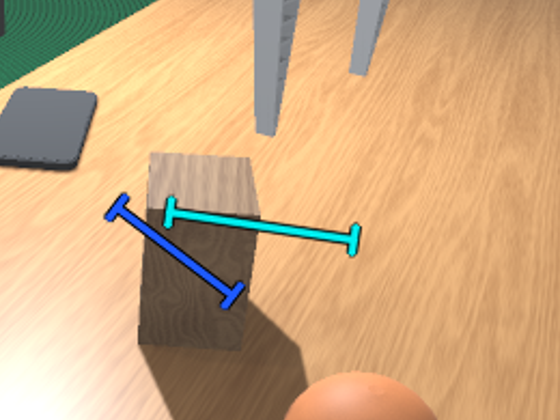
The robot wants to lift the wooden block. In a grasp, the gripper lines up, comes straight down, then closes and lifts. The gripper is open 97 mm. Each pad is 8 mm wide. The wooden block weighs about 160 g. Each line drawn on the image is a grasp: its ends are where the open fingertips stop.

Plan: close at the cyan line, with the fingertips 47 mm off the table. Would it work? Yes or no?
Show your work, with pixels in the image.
Open fingertips: (169, 212) and (353, 240)
Way in: a finger hits the wooden block at (170, 155).
Answer: No
